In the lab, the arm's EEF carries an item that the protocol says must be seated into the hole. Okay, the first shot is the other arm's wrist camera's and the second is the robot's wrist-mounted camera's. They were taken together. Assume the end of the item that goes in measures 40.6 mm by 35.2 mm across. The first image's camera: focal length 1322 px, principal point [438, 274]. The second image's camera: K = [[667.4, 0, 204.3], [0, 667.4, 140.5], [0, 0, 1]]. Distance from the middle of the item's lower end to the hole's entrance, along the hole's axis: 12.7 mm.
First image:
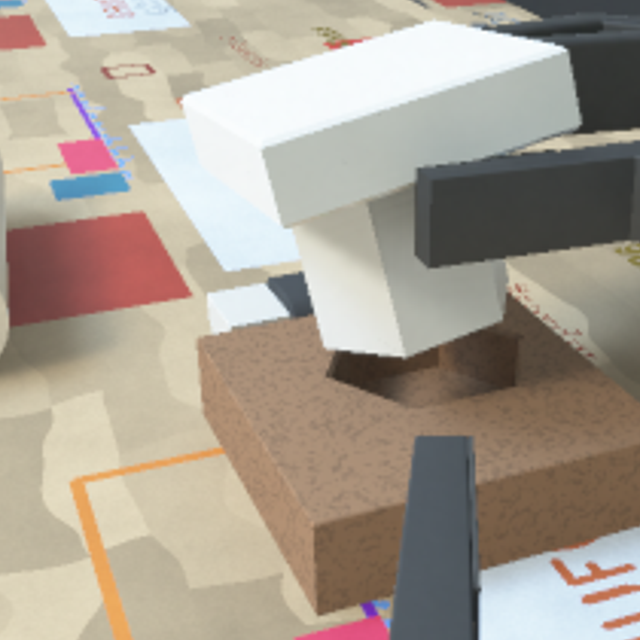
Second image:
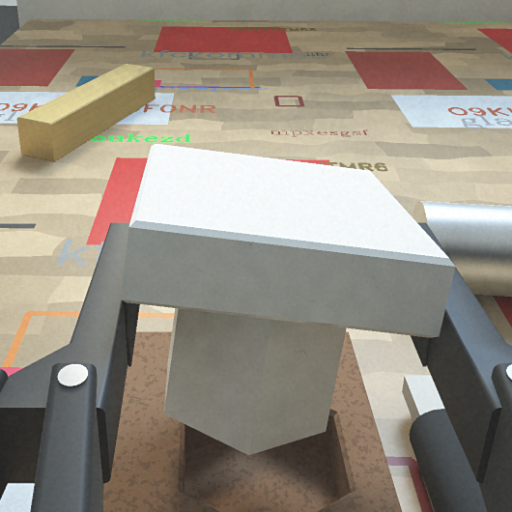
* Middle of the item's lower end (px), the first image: [418, 312]
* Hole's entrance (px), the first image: [427, 355]
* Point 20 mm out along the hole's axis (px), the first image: [426, 266]
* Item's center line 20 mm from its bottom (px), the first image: [396, 219]
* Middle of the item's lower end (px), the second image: [242, 394]
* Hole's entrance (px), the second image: [262, 448]
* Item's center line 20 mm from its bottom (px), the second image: [255, 315]
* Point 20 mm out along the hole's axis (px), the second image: [266, 382]
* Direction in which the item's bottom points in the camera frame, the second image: [-0.13, 0.96, 0.23]
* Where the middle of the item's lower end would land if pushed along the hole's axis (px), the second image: [240, 435]
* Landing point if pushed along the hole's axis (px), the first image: [419, 369]
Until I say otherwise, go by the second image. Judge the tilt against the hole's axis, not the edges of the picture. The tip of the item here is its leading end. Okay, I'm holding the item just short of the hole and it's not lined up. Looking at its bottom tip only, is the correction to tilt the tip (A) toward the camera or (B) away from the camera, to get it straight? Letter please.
B
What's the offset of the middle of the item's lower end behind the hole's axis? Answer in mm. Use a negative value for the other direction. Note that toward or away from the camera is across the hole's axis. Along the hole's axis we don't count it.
3.5
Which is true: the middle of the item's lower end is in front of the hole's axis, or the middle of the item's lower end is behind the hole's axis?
Behind
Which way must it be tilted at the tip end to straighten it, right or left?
right
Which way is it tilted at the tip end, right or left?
left
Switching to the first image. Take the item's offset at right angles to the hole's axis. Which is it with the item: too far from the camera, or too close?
Too close to the camera, 6.1 mm.
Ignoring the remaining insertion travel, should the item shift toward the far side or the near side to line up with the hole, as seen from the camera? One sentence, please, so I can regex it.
It should shift toward the far side.
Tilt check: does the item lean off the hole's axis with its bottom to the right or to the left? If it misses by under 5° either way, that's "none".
Right
